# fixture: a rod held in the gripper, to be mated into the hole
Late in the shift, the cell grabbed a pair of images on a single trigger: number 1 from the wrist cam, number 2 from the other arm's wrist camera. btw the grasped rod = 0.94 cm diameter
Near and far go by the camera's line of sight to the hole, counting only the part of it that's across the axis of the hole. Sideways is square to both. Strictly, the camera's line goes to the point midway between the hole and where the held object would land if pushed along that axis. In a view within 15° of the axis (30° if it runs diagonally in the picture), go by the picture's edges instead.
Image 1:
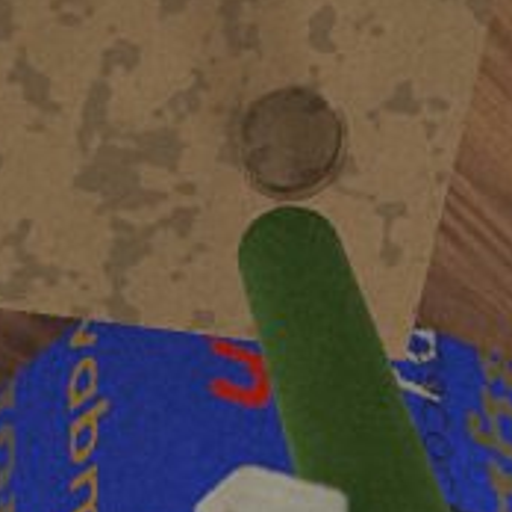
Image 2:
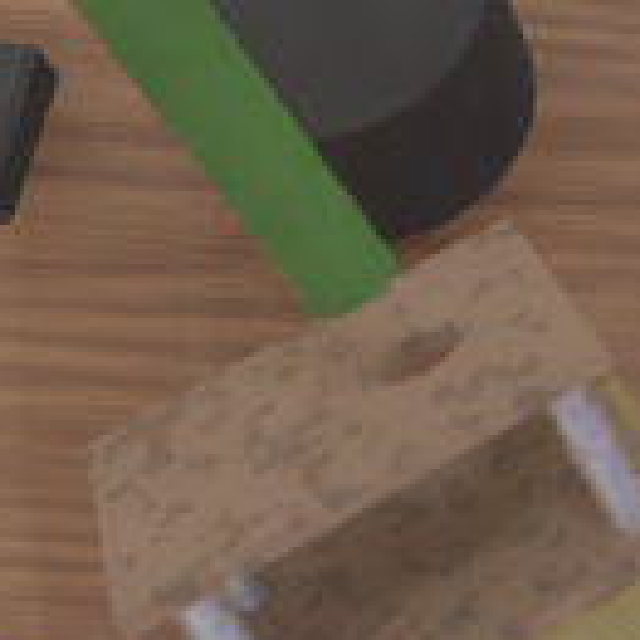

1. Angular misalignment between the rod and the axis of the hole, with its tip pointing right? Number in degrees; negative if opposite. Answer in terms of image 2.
+4

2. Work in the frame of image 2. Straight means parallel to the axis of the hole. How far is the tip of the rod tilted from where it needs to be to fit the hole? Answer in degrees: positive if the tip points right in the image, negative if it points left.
+4°

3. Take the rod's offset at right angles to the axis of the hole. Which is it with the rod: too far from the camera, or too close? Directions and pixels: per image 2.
Too close to the camera, 7 mm.

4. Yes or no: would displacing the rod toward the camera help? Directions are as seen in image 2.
No
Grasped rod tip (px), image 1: (290, 257)
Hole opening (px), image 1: (292, 142)
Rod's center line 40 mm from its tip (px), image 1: (364, 476)
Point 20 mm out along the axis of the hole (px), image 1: (343, 214)
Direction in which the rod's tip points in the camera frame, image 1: [-0.20, -0.56, 0.80]
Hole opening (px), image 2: (414, 351)
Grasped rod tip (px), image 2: (353, 286)
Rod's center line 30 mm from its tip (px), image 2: (161, 31)
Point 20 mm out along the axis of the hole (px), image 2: (314, 190)
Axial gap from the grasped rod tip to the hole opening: 12 mm
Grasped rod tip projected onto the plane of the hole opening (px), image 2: (415, 384)
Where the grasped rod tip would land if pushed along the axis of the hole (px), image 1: (262, 211)

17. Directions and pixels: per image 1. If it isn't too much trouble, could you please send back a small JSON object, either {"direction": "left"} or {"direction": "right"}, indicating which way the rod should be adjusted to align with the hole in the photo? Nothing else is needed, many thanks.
{"direction": "right"}

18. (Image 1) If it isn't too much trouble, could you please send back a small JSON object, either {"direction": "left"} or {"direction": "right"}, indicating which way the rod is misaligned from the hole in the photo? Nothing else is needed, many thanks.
{"direction": "left"}

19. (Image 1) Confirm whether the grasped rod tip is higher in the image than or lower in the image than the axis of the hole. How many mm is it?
Lower, 6 mm

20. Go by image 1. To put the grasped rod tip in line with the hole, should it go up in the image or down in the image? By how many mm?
Up, 6 mm
